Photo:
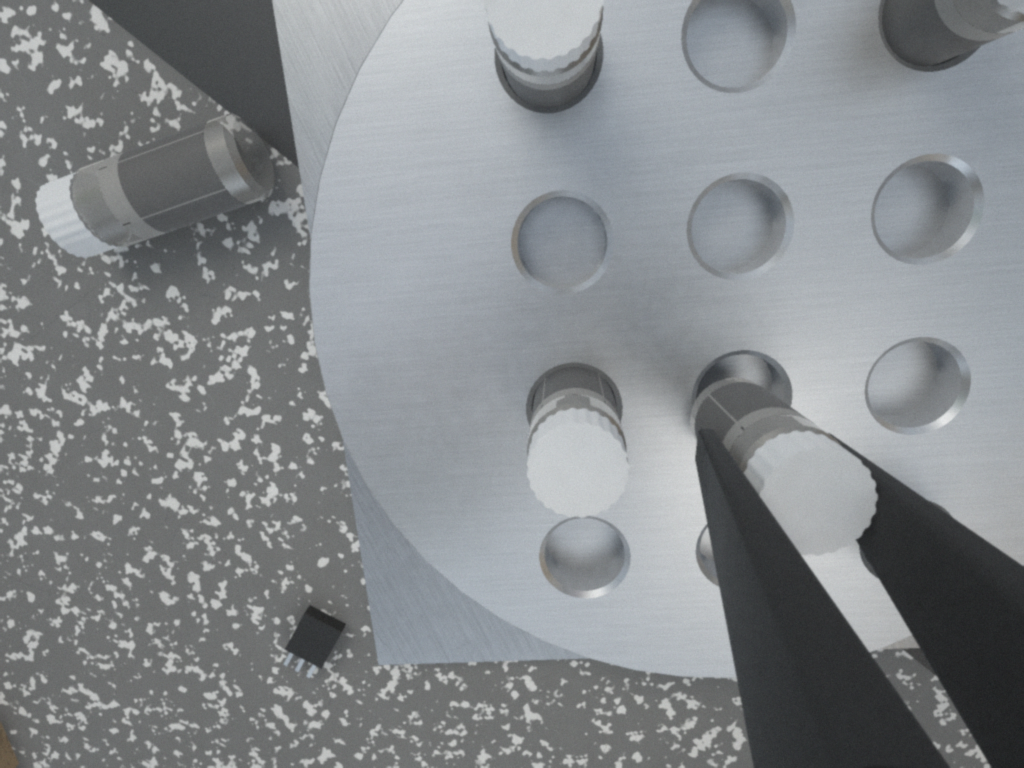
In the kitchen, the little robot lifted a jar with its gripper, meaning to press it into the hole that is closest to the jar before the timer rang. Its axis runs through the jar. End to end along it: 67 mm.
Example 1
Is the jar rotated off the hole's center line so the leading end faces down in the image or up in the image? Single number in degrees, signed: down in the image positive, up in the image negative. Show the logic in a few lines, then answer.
Leading end at (731, 416)
50 mm back along its center line: (788, 473)
If it were straight, that would be at (782, 477)
The difference has a component of 4.2 px up in the image
At about 3.94 px/mm, that's 4.2 / 3.94 = 1.1 mm
Its back end leans asin(1.1 / 50) = 1° that way, so its leading end points down in the image
=> 1

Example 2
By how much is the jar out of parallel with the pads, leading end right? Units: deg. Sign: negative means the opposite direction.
-1

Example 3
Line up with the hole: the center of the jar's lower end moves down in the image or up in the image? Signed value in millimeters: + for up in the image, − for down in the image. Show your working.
Leading end at (731, 416), hole at (741, 398)
Gap along the axis ≈ 1.6 mm
Pushed straight in, it lands at (729, 415)
Its miss has a component of 17.3 px down in the image
Scale that way ≈ 3.08 px/mm
Offset = 17.3 / 3.08 = 5.6 mm
=> 5.6

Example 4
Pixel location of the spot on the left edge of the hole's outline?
(697, 397)

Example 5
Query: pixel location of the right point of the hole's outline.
(786, 399)

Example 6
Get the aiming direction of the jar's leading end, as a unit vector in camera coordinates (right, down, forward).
[0.05, -0.22, 0.97]

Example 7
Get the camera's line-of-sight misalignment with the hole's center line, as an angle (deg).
21 degrees

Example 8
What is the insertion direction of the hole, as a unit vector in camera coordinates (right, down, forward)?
[0.07, -0.24, 0.97]

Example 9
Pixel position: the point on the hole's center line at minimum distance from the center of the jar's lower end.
(742, 399)

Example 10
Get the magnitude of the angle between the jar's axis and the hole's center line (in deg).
2 degrees
